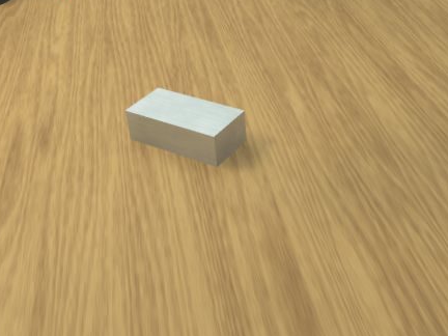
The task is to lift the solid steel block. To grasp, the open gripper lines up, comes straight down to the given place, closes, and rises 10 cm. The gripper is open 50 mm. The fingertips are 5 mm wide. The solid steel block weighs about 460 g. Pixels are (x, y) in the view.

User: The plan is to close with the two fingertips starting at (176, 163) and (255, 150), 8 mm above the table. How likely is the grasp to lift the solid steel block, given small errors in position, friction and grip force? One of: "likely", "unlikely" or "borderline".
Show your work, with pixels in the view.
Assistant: Way in: clear.
The fingers overlap it by 15 mm from their tips.
They only catch its edge, so the first finger pushes it aside.
Answer: unlikely
